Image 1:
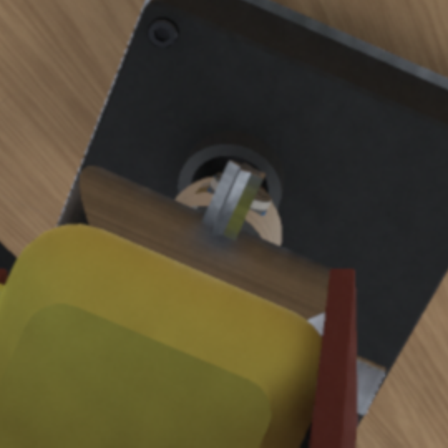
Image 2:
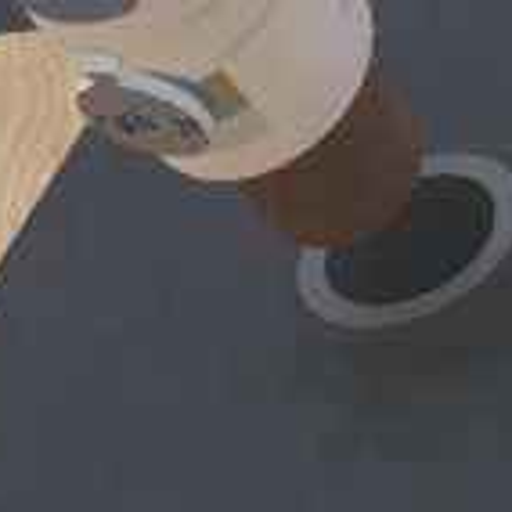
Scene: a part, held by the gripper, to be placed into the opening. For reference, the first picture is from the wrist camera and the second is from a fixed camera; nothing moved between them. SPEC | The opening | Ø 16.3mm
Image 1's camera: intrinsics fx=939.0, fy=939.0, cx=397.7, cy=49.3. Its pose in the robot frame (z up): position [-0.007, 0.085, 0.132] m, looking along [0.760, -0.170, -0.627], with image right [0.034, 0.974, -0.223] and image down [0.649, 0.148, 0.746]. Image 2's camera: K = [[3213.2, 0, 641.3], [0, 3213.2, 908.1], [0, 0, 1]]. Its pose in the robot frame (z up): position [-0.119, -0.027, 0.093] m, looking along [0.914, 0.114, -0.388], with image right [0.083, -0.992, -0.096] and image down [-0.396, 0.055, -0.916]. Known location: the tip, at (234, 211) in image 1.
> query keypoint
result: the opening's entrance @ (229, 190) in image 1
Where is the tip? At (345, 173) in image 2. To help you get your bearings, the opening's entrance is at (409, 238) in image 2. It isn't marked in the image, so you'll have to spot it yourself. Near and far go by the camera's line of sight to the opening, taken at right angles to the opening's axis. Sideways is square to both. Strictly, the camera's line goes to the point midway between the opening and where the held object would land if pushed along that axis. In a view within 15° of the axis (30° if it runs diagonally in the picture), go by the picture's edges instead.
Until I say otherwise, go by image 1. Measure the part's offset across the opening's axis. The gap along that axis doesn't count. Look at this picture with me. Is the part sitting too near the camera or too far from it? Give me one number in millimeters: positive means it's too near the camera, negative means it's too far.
+1 mm
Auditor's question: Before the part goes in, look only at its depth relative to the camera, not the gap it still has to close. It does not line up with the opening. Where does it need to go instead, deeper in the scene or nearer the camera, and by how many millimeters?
Deeper in the scene, 1 mm
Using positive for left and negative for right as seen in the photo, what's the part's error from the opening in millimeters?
-2 mm
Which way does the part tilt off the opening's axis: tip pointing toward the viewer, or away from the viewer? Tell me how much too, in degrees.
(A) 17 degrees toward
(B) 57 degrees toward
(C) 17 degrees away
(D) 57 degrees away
C
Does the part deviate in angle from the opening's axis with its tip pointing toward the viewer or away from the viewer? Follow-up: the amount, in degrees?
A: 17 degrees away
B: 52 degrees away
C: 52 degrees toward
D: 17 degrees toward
A
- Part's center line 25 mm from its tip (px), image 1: (216, 246)
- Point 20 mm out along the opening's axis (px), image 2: (316, 60)
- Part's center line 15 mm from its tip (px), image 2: (265, 78)
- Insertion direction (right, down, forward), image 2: [0.33, 0.58, 0.74]
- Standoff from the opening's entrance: 9 mm
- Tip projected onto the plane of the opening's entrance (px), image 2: (384, 247)
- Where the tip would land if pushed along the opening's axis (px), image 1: (240, 189)
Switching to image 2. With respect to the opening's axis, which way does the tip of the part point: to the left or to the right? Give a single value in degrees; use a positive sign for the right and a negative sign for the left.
8
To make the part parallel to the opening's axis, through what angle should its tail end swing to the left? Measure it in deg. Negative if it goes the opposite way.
-8
